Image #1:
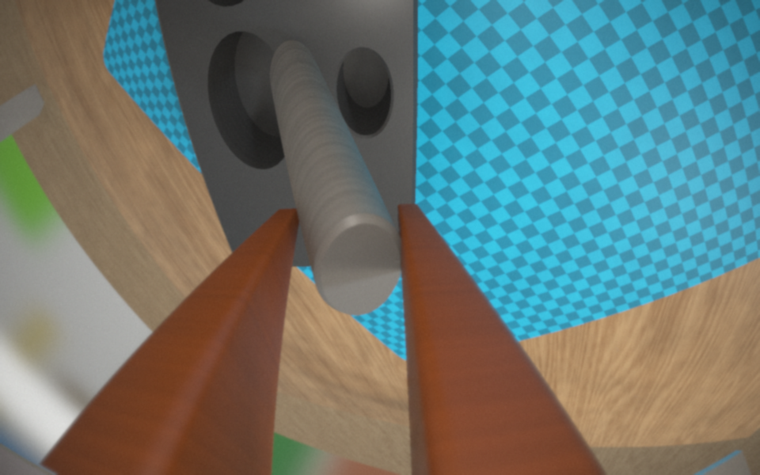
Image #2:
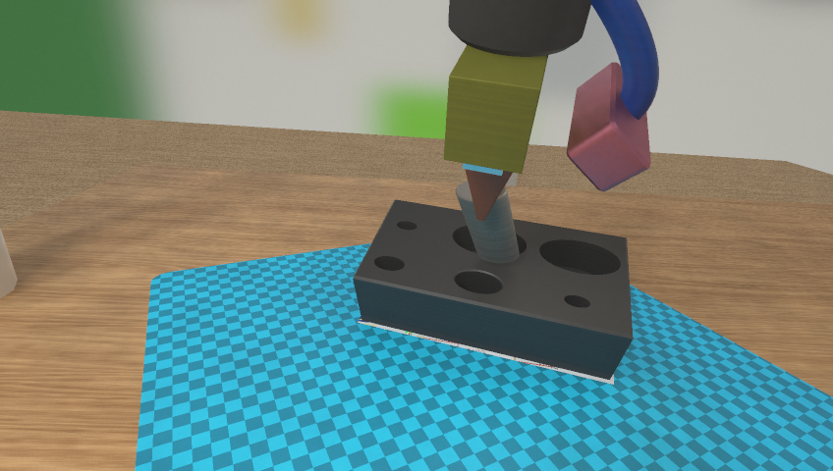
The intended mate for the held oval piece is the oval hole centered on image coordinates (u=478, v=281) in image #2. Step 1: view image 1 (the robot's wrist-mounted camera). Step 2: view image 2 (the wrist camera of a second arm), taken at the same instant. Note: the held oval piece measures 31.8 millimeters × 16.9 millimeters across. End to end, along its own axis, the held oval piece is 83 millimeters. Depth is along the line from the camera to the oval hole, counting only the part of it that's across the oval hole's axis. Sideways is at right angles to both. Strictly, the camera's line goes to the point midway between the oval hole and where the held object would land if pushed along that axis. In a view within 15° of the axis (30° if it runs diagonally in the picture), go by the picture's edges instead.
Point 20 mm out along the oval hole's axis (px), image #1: (361, 114)
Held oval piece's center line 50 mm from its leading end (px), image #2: (488, 218)
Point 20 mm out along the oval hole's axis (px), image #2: (480, 263)

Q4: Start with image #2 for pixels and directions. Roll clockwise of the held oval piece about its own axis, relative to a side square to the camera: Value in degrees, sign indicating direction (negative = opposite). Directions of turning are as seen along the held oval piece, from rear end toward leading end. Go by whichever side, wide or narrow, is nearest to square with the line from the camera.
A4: 22
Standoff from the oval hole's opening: 9 mm

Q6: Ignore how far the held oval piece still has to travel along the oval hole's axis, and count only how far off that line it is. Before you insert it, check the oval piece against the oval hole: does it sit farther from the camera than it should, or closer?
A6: Farther

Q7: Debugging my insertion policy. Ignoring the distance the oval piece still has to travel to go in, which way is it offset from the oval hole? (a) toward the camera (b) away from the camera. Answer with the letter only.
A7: b
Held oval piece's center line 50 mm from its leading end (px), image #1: (323, 166)
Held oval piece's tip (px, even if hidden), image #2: (498, 253)
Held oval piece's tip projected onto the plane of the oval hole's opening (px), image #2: (497, 261)
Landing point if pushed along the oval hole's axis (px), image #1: (299, 74)

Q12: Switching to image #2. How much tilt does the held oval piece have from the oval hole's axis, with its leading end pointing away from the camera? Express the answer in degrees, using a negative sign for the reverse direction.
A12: 17

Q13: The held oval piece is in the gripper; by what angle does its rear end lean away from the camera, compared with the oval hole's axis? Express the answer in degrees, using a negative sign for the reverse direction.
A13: -17
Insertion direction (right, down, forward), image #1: [-0.01, -0.67, 0.74]

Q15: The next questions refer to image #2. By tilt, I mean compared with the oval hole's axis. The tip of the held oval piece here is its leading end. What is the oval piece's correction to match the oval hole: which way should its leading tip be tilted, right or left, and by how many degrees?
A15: Left, 11 degrees

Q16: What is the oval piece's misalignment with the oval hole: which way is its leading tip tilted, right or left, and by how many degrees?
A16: Right, 11 degrees
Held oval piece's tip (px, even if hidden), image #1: (294, 81)
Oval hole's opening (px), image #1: (363, 94)
